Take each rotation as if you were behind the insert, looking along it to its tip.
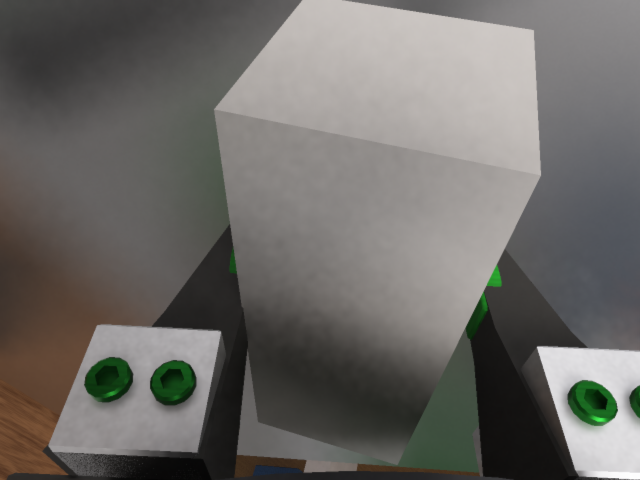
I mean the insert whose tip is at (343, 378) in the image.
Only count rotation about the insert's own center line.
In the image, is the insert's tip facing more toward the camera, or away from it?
away
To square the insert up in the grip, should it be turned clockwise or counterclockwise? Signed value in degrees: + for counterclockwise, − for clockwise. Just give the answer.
+14
